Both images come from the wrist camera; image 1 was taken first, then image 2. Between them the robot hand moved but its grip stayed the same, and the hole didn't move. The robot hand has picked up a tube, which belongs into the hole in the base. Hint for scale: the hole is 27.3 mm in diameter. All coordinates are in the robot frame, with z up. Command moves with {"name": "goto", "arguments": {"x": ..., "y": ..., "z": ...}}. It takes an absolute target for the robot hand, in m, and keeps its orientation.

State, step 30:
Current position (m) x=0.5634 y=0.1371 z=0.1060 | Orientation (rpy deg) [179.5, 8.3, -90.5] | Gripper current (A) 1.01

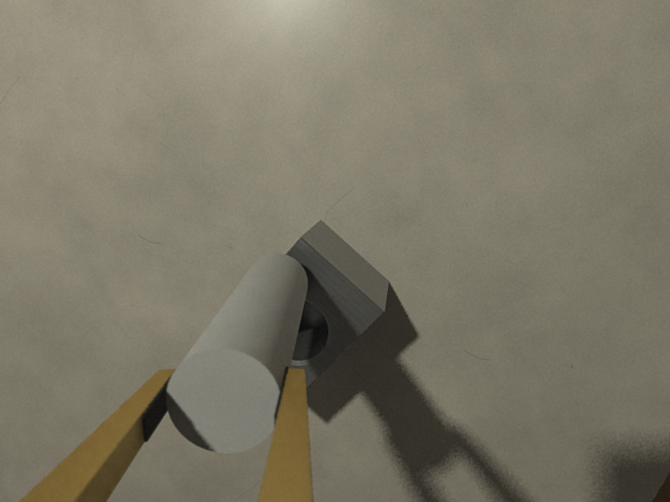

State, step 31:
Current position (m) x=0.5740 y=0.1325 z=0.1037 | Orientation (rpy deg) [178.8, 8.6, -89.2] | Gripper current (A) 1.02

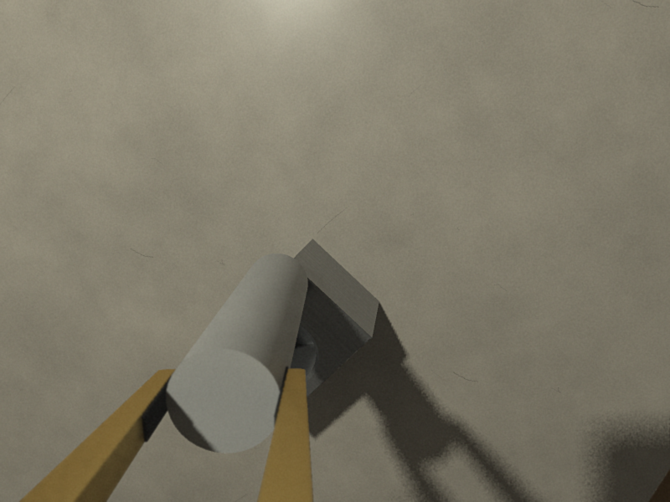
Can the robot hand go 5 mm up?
{"name": "goto", "arguments": {"x": 0.5740, "y": 0.1325, "z": 0.1087}}
